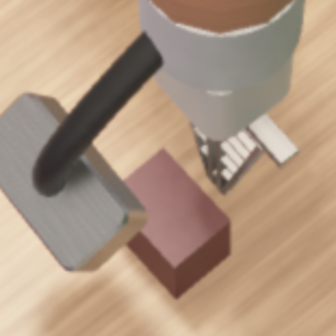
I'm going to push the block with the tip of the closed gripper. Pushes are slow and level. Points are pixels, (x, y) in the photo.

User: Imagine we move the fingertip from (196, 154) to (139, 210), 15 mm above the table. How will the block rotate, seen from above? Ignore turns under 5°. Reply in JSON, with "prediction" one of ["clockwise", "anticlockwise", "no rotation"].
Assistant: {"prediction": "anticlockwise"}
